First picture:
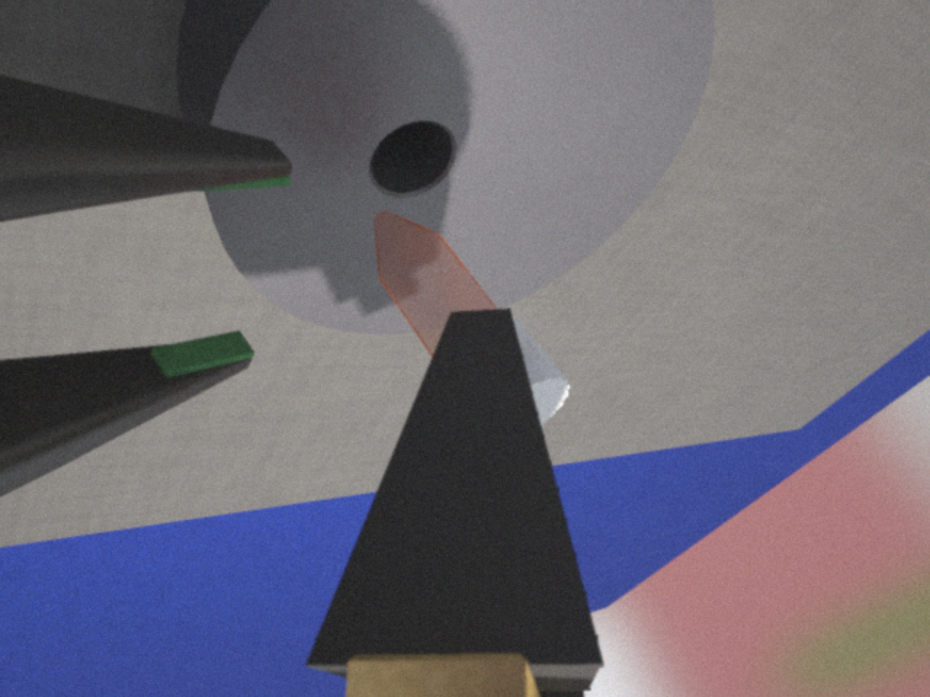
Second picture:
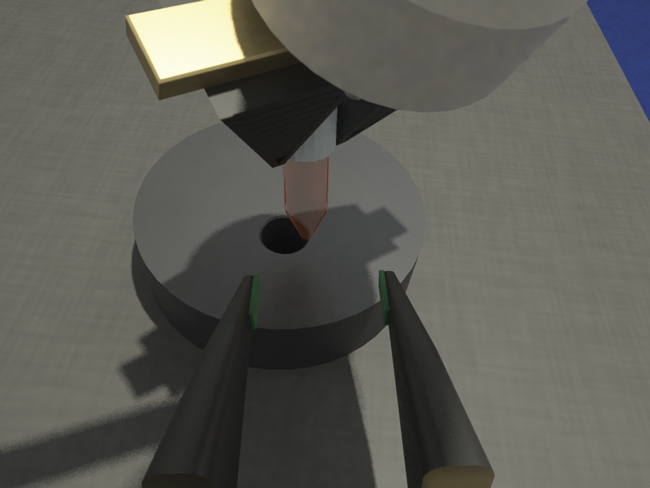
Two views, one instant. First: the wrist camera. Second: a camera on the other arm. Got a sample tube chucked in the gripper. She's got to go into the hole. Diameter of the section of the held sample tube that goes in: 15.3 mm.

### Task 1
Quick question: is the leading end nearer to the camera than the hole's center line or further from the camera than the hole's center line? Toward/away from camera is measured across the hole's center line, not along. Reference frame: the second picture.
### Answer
Nearer

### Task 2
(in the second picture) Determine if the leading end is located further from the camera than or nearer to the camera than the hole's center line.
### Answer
Nearer

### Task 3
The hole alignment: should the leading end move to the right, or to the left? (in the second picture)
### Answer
Left

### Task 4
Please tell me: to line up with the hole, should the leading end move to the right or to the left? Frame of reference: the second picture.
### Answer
Left

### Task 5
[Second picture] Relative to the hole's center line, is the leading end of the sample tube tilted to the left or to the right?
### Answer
Right

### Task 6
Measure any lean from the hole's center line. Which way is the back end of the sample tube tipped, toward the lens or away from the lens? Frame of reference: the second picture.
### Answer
Away from the lens

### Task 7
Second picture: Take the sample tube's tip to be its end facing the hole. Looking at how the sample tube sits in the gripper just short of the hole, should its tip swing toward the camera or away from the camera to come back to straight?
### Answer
Its tip should swing 6.7° away from the camera.
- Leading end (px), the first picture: (381, 217)
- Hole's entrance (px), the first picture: (413, 161)
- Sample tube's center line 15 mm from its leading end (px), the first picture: (415, 264)
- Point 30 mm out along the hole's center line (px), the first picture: (468, 257)
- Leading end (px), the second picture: (306, 235)
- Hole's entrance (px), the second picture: (284, 234)
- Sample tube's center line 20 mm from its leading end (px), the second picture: (306, 193)
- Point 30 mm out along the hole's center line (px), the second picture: (285, 178)
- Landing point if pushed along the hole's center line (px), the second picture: (305, 251)
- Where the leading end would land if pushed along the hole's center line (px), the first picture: (367, 189)

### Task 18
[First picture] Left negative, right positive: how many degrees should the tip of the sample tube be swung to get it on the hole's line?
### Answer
7.1°

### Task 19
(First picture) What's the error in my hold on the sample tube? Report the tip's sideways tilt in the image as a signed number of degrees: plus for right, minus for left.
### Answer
-7.1°
